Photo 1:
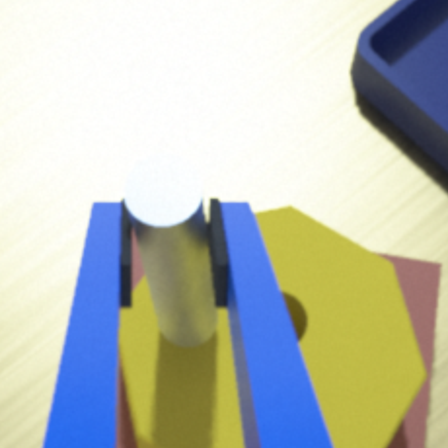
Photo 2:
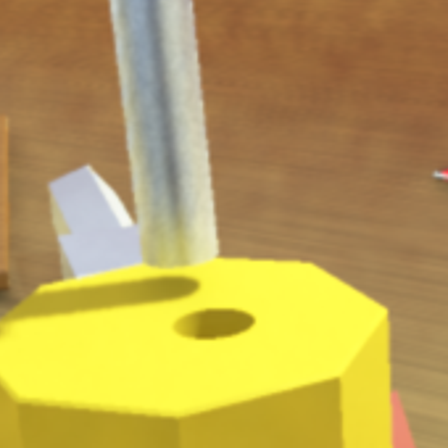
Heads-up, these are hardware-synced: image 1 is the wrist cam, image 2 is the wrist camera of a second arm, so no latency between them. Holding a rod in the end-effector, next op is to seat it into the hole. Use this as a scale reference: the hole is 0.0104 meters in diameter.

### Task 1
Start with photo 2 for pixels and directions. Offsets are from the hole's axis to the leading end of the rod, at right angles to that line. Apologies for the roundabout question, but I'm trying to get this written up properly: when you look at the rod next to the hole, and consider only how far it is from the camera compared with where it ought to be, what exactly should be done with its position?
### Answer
Move it closer to the camera

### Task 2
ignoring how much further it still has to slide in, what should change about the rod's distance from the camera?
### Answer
make it closer

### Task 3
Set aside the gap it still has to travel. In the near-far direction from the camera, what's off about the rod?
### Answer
It's too far from the camera.

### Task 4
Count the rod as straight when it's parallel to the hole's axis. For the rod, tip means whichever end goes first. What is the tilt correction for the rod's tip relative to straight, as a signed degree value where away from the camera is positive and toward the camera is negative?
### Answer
+4°

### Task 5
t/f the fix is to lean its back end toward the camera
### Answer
true

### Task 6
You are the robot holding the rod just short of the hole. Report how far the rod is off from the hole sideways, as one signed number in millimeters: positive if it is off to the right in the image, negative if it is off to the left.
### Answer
-3 mm

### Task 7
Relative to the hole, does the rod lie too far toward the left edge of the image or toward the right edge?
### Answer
It lies too far toward the left edge.
